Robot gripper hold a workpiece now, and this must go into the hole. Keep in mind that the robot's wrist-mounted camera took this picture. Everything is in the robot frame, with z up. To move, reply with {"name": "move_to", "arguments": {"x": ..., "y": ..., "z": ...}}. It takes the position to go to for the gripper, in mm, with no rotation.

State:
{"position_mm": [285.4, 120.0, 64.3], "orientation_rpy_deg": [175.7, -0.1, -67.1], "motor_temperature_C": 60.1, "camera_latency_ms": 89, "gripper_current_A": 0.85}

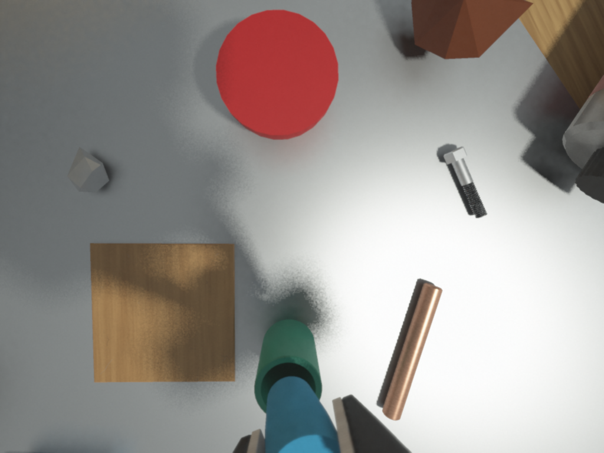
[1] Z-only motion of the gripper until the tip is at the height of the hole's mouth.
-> {"name": "move_to", "arguments": {"x": 285.4, "y": 120.0, "z": 56.2}}
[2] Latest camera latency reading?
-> 89 ms
